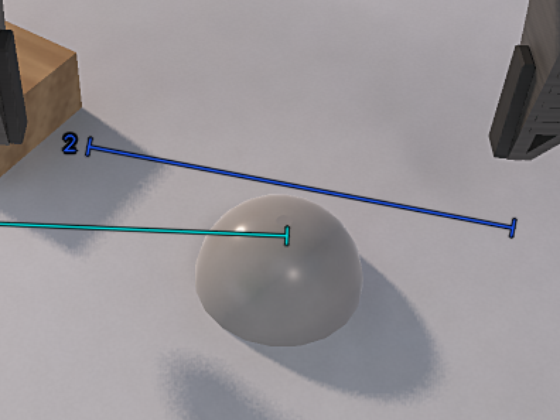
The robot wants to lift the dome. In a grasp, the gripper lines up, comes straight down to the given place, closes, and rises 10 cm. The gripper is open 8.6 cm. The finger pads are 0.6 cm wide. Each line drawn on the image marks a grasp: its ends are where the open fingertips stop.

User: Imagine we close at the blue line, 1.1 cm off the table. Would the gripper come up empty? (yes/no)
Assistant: yes
